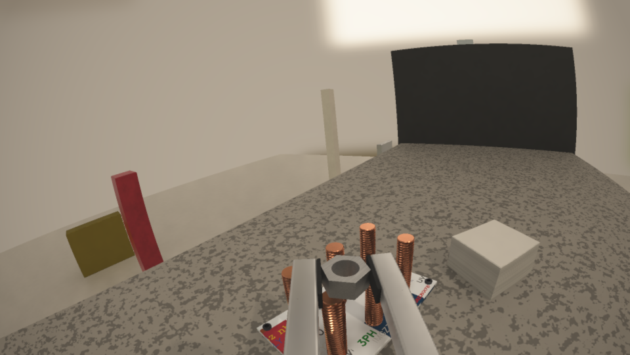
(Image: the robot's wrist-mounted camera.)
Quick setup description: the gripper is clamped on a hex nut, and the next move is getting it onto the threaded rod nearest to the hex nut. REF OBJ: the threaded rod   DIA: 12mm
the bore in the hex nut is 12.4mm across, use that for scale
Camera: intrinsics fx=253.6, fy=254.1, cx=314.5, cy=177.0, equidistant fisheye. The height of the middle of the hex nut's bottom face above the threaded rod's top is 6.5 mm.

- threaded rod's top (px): [332, 296]
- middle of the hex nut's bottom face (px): [345, 285]
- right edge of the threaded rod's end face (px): [344, 295]
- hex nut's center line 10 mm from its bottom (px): [345, 268]
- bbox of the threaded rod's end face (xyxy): [320, 288, 344, 304]
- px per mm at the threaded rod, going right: 2.1
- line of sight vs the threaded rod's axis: 48°
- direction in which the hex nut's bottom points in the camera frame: [0.05, 0.96, 0.29]
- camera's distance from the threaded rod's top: 12.4 cm
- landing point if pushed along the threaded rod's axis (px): [345, 295]
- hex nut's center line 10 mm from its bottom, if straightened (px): [344, 268]
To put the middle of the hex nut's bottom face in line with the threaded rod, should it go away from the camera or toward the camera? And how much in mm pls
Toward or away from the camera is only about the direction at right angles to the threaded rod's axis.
away, 0.2 mm
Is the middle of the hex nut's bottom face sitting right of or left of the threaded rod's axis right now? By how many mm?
right, 6.3 mm
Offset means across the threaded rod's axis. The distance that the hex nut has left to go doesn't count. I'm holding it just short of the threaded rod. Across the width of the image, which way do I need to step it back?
To the left.
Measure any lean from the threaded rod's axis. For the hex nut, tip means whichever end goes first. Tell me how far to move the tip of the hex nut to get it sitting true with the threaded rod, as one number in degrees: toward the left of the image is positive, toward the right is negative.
-3°
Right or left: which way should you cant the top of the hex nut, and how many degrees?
Left, 3 degrees
